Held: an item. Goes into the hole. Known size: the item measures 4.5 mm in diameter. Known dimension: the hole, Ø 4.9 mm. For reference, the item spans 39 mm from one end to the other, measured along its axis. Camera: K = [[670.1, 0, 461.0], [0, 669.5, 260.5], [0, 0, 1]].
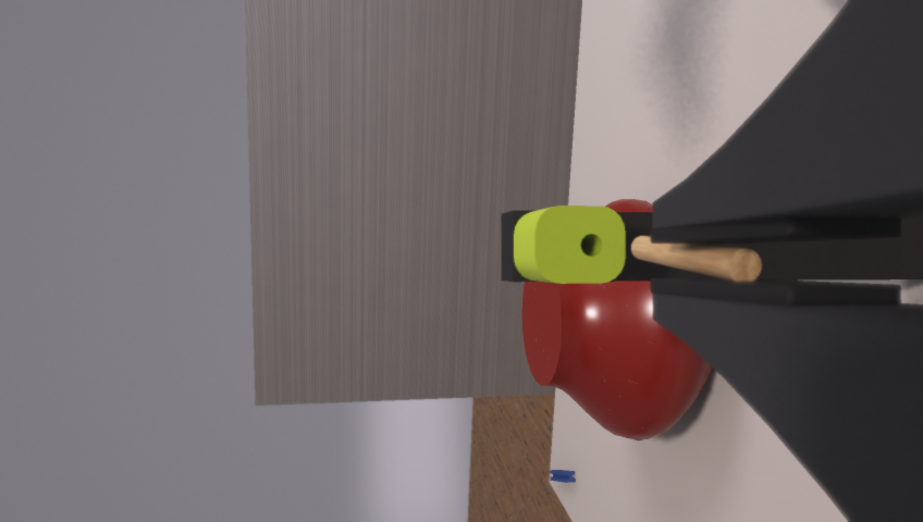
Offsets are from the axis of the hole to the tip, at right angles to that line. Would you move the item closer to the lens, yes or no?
Yes

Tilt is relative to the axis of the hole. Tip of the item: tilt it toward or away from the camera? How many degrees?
Toward, 7°

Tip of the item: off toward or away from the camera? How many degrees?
Away, 7°

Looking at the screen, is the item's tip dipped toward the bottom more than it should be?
No

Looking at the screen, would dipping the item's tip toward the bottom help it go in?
Yes

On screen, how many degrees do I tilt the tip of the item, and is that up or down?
4°, down

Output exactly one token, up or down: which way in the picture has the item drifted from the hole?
down

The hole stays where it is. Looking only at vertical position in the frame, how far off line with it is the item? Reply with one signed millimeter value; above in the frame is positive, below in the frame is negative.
-1.1 mm
